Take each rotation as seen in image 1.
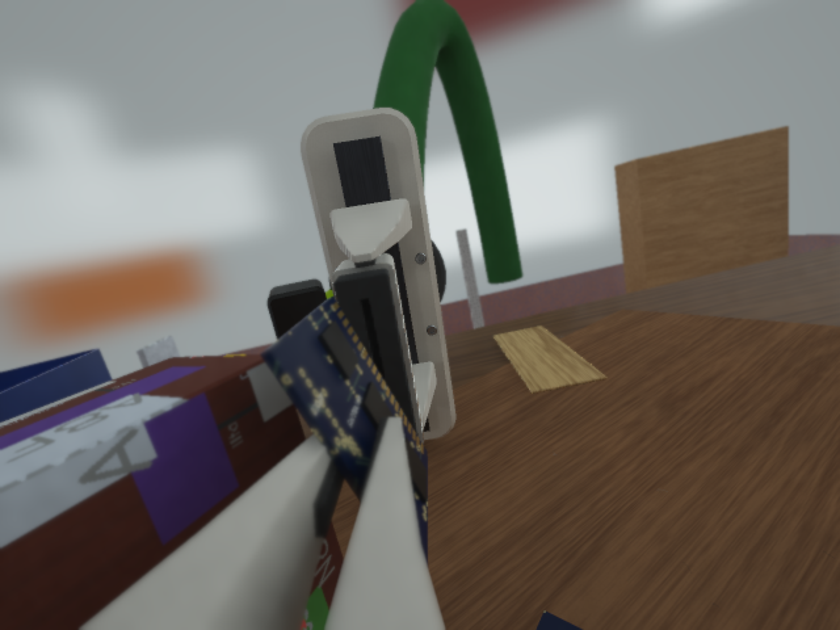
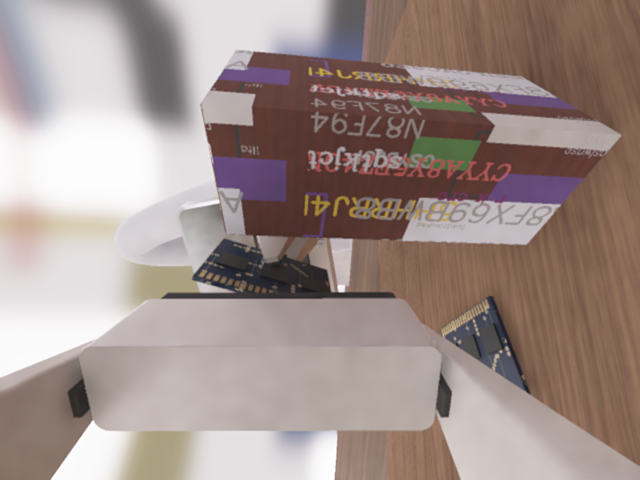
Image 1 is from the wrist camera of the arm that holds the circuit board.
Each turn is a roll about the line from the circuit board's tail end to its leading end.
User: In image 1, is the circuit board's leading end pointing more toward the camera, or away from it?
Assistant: away
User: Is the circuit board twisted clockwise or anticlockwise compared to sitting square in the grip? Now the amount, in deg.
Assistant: anticlockwise, 29°
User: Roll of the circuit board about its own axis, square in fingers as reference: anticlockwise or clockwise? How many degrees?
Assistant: anticlockwise, 29°
